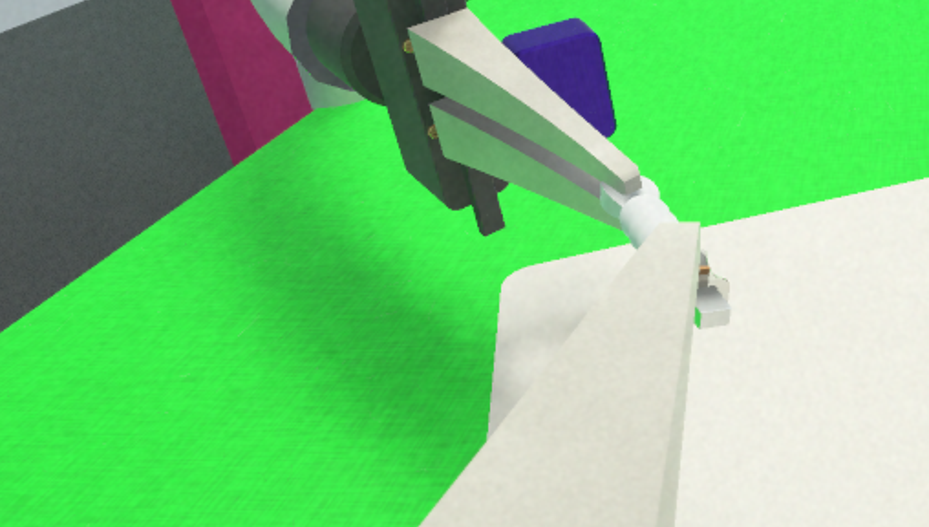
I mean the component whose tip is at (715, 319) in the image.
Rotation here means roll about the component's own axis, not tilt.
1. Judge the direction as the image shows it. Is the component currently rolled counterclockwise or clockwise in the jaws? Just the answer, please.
clockwise
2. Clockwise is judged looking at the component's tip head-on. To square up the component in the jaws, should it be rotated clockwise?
no
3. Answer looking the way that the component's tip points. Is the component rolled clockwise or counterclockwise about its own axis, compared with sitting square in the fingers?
counterclockwise
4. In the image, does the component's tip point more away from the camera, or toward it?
toward
